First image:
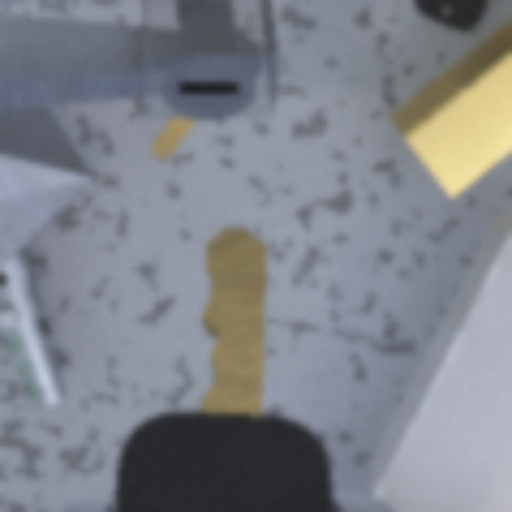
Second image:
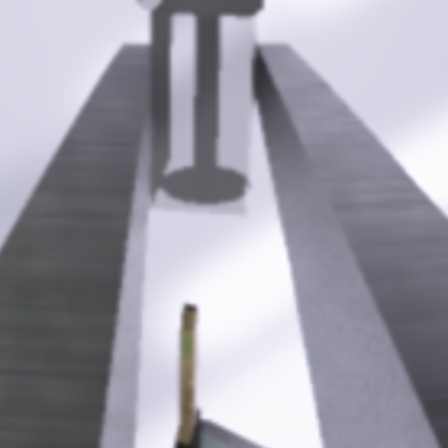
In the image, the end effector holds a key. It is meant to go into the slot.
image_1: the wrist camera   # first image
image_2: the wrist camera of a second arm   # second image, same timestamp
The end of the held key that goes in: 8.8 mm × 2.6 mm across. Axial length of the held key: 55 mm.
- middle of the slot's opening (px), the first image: (209, 88)
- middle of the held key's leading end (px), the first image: (235, 232)
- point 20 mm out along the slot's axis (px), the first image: (214, 186)
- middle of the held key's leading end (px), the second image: (189, 306)
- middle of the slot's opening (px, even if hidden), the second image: (205, 183)
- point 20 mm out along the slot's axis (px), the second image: (202, 286)
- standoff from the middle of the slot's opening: 26 mm
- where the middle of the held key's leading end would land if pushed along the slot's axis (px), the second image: (192, 176)
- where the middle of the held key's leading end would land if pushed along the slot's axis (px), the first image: (226, 99)
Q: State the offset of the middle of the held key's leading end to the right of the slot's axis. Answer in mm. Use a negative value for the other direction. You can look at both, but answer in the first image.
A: 3
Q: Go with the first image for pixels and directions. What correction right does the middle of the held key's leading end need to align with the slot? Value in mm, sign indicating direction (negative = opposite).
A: -3
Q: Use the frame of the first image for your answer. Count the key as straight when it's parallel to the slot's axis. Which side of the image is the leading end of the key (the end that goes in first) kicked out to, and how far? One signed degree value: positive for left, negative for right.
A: -5.1°
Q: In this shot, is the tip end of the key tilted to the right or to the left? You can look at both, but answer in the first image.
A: It's tilted to the right.
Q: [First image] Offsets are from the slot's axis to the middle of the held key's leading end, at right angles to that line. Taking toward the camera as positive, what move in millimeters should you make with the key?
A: 3 mm
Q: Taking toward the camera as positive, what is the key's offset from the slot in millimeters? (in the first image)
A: -3 mm
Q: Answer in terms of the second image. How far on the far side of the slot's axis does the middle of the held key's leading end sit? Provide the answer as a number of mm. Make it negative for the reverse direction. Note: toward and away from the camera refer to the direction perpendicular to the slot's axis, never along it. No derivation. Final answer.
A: 3
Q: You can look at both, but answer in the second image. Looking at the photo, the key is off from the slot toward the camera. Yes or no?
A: No
